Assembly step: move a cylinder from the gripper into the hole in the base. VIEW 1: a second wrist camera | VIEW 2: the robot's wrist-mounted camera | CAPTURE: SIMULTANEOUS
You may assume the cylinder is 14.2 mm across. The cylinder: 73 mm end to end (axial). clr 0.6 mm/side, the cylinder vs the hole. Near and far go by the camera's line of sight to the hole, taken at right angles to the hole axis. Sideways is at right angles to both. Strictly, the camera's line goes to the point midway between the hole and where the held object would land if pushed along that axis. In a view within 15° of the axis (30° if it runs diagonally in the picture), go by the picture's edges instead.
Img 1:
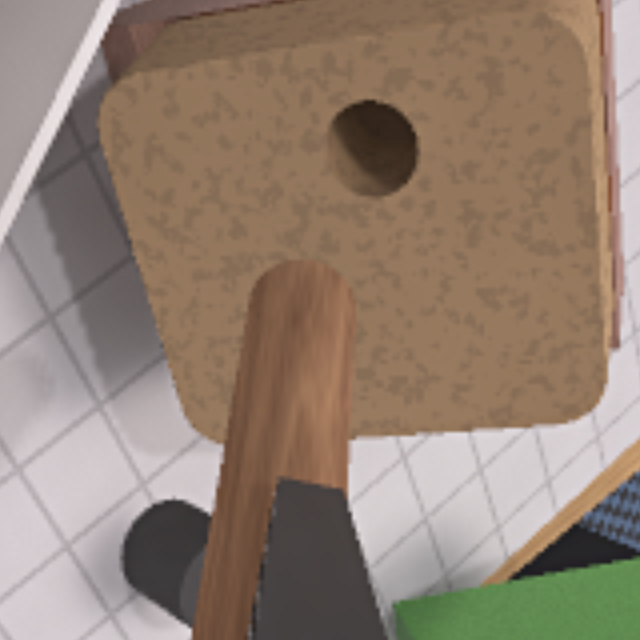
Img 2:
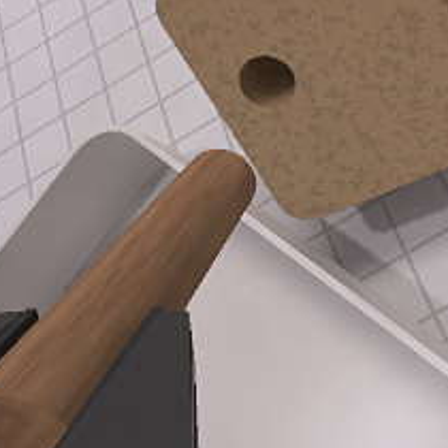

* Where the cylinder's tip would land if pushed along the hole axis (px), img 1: [371, 155]
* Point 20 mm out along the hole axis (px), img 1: [348, 200]
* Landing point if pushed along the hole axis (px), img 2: [270, 81]
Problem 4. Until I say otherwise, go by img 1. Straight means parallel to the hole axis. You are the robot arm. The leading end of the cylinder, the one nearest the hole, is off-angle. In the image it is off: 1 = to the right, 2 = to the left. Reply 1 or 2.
2
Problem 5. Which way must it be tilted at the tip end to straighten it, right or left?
right
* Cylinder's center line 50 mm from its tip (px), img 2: [112, 323]
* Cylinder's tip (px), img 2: [221, 181]
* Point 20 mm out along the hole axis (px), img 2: [251, 113]
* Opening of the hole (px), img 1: [371, 150]
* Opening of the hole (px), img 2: [267, 82]
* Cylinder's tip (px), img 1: [302, 310]
